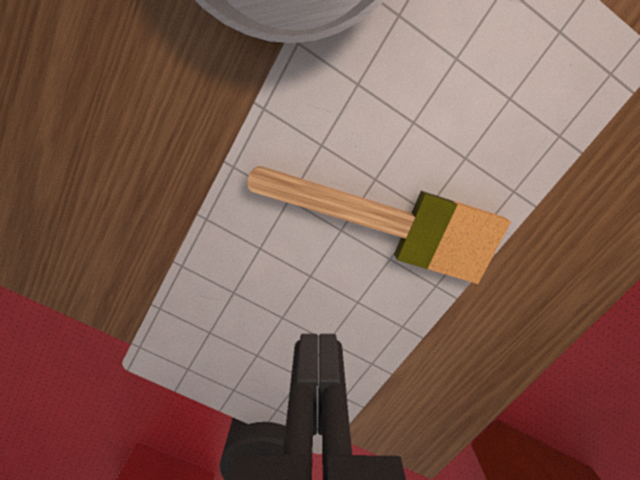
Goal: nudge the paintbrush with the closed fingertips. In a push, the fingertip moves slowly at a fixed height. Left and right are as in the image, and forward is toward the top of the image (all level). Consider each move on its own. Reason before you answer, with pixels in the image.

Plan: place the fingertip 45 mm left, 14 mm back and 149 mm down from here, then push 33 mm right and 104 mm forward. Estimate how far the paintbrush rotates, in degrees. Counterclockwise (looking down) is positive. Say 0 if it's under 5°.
Center of mass: (405, 224)
Path: (262, 248) to (301, 109)
Looking along the push, its line passes 101 mm left of the center of mass.
Pushing on the left turns it clockwise.
Answer: -31

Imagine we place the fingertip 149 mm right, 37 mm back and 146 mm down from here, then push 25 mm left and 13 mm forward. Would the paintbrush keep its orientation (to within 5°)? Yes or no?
Center of mass: (405, 224)
Path: (502, 275) to (473, 260)
Looking along the push, its line passes 1 mm left of the center of mass.
That leaves almost no lever to turn it.
Answer: Yes
